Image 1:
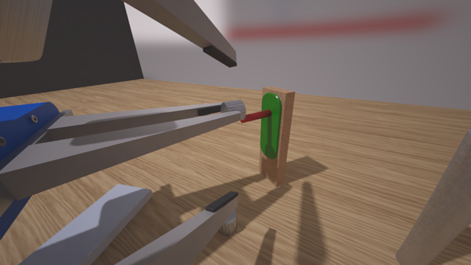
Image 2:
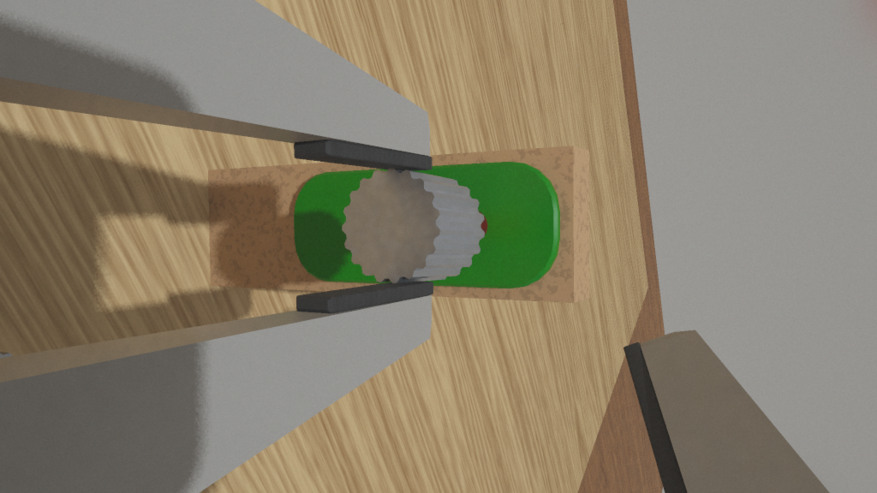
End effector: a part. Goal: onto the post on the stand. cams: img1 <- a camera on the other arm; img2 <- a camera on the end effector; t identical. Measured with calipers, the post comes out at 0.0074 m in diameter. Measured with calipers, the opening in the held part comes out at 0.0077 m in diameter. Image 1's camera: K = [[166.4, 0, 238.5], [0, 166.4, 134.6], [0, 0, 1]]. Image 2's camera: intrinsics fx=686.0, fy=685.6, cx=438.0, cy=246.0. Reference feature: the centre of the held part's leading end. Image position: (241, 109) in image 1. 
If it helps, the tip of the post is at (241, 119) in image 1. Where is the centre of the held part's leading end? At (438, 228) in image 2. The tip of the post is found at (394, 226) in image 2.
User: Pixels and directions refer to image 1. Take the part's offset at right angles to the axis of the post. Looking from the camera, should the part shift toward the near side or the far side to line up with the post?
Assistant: Far side

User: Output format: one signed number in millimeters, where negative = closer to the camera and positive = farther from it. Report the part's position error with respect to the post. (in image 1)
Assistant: -4.1

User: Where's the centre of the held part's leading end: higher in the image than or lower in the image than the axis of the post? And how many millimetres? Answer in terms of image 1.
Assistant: 9.0 mm higher

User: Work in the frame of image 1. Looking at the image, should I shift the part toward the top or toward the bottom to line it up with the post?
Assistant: Shift it toward the bottom of the image.

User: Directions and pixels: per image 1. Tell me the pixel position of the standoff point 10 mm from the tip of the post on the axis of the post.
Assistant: (232, 121)

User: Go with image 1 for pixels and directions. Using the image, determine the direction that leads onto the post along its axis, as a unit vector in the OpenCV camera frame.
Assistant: [0.86, -0.24, 0.44]

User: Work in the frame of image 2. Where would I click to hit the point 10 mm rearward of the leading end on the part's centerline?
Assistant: (410, 226)

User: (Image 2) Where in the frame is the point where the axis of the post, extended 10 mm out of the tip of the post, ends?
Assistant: (365, 227)

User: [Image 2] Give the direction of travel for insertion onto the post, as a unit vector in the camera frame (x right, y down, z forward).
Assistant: [0.48, -0.03, 0.88]

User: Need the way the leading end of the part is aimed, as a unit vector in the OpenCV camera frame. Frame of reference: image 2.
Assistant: [0.47, 0.01, 0.88]

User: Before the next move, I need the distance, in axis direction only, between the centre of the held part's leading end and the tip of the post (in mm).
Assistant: 0.5

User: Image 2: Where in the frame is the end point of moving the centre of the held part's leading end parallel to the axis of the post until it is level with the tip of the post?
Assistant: (439, 228)

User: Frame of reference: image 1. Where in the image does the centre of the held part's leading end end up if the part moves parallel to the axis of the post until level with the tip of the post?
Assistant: (241, 109)
